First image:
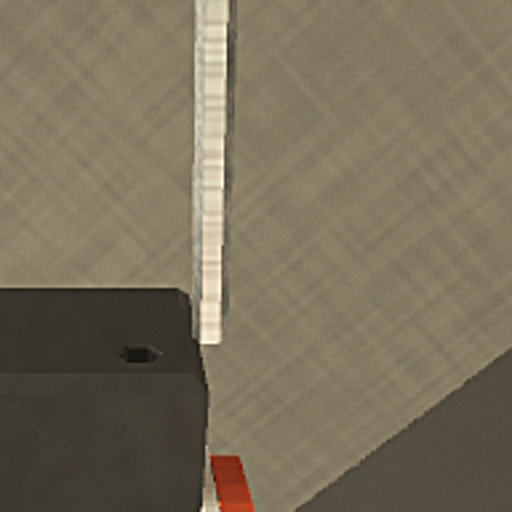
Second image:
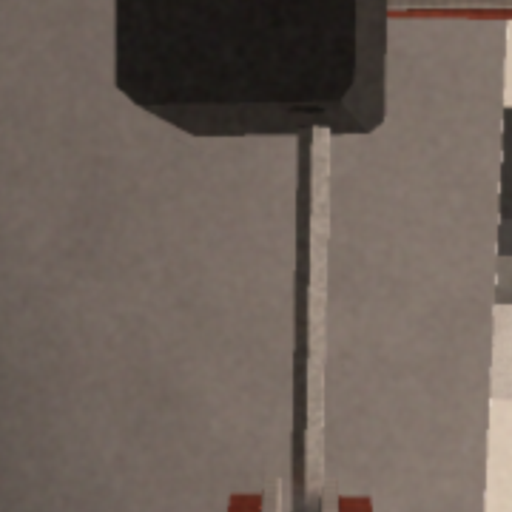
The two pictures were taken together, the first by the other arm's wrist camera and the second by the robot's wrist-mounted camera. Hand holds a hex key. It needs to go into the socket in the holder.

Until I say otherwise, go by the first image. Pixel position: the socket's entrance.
x=139, y=353

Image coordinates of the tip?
x=210, y=338

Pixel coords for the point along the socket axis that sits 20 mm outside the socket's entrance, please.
x=145, y=150

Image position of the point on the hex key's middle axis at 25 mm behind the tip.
x=215, y=68

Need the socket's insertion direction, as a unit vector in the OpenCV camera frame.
[0.00, 0.85, 0.53]

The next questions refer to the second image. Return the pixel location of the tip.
x=314, y=126

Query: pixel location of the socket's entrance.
x=305, y=109

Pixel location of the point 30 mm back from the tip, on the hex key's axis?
x=307, y=440

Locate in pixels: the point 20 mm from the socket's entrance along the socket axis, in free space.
x=302, y=313

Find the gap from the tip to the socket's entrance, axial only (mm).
2.5 mm

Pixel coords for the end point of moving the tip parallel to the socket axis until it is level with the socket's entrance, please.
x=314, y=98

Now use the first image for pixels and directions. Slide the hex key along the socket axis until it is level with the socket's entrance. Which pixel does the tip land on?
x=208, y=362

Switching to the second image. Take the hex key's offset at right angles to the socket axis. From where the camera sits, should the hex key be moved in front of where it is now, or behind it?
behind

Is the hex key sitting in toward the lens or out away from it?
in

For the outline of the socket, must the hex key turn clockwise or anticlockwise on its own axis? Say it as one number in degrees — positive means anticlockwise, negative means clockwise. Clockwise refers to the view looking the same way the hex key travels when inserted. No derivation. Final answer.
4.5

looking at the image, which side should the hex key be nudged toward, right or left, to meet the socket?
left

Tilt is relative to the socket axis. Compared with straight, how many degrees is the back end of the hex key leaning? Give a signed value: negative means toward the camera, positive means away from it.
+2.4°
